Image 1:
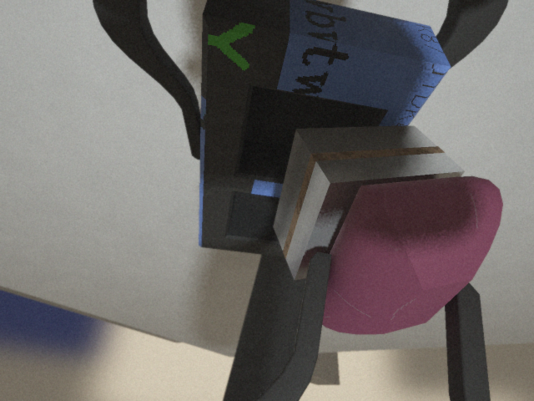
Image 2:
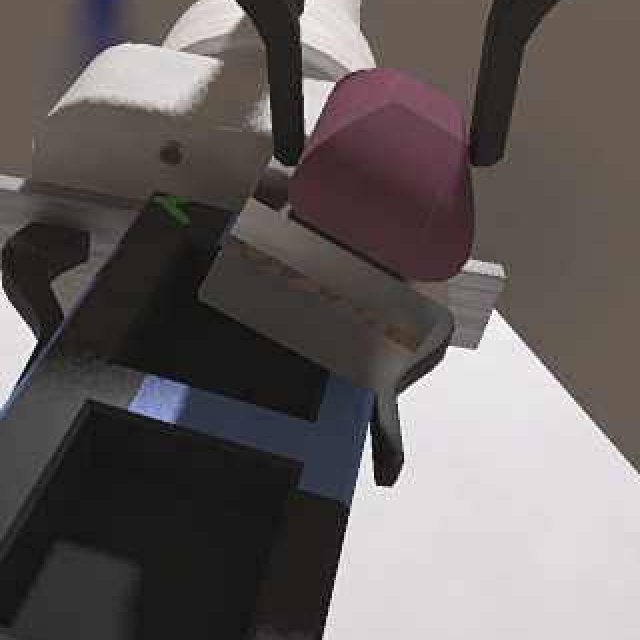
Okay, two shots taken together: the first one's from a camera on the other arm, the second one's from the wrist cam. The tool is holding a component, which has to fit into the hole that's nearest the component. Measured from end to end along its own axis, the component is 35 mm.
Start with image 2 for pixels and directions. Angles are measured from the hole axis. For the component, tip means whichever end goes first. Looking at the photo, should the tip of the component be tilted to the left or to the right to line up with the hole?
To the right.

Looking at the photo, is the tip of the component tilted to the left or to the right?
To the left.

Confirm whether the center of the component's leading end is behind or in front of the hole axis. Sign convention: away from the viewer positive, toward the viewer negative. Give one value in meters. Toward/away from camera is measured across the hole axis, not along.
-0.0009

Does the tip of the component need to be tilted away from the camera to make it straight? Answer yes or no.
yes

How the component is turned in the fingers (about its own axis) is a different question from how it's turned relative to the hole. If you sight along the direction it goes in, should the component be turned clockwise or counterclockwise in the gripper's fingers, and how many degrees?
Counterclockwise, 7.0 degrees

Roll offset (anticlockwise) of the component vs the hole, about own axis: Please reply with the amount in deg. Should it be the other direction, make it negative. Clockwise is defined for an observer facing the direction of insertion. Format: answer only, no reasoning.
0.8
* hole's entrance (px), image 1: (301, 147)
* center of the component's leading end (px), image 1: (336, 176)
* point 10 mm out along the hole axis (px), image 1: (302, 178)
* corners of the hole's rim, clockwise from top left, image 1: (252, 88), (382, 112), (335, 189), (238, 175)
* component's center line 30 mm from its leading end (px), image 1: (407, 283)
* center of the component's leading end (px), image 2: (303, 297)
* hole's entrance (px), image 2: (243, 319)
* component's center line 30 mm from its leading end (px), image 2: (409, 134)
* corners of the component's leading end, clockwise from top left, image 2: (244, 216), (385, 295), (373, 394), (199, 299)
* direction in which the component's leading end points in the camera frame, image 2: [-0.48, 0.74, 0.47]
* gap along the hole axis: 0.0079 m
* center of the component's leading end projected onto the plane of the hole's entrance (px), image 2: (295, 333)
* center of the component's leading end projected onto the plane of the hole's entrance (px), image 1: (333, 152)
